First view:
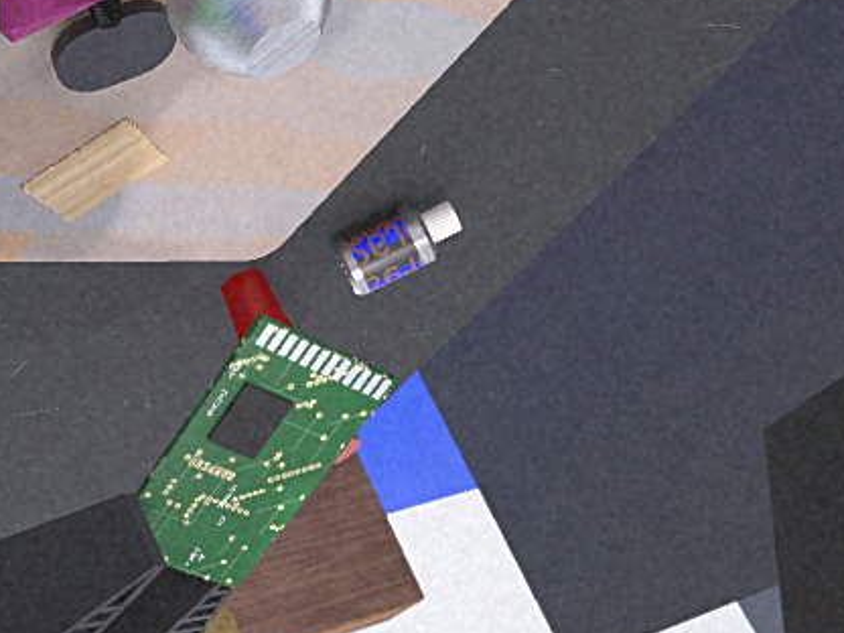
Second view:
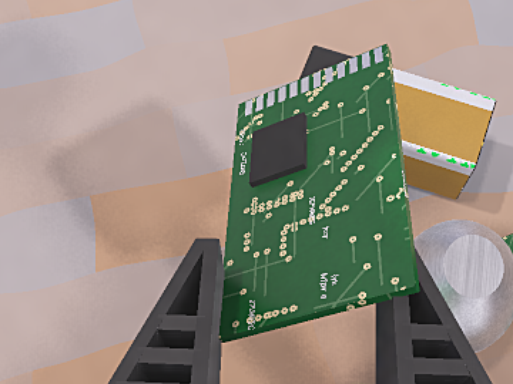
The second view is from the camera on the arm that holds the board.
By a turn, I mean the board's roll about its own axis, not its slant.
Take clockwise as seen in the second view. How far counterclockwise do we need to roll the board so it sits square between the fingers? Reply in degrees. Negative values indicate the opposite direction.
-28
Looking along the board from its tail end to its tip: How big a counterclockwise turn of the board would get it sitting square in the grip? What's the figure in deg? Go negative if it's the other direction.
-28
